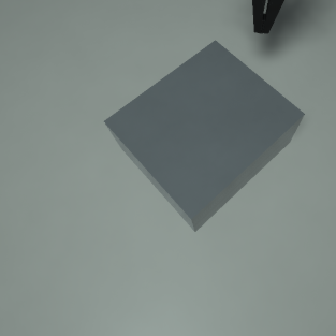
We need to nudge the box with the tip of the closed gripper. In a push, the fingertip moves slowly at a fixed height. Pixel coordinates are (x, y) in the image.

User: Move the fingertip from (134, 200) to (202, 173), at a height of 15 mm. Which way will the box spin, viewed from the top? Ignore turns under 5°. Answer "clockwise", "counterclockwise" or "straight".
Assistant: counterclockwise
